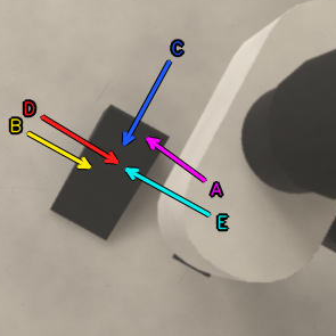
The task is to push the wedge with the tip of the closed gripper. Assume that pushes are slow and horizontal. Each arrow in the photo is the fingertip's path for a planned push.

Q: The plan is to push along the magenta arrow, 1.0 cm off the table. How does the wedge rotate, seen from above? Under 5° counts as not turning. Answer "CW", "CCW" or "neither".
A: CCW
